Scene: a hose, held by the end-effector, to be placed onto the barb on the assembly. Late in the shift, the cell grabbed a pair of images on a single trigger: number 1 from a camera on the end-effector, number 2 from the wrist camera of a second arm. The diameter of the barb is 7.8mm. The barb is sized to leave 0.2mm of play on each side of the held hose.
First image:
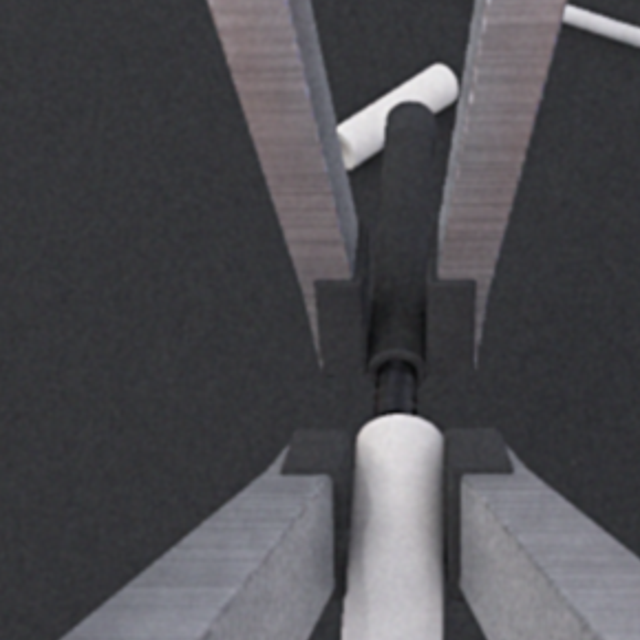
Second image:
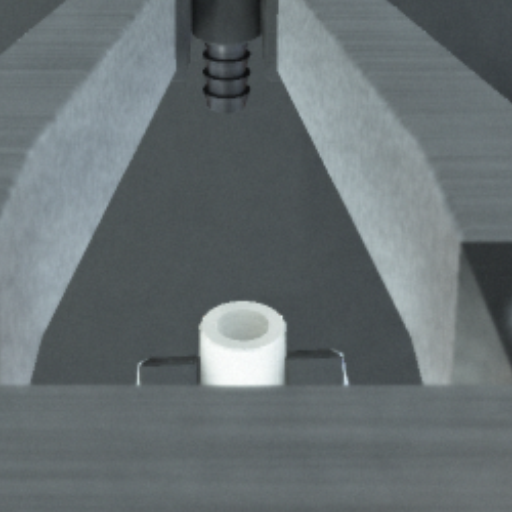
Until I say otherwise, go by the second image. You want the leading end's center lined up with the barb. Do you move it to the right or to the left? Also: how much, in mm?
2.6 mm left
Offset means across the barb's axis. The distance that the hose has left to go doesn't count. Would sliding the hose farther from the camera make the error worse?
No
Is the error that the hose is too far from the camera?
No
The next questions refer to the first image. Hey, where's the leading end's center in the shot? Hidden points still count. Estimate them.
[400, 444]
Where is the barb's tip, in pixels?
[394, 422]
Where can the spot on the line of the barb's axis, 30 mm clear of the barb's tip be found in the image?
[387, 555]
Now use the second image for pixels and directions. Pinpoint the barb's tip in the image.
[226, 105]
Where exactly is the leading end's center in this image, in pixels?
[242, 324]
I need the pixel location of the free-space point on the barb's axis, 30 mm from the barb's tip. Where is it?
[226, 265]
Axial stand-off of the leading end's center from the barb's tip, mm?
26.3 mm
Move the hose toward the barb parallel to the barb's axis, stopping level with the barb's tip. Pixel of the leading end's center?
[243, 169]
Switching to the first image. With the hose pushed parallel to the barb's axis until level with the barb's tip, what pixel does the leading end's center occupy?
[406, 326]
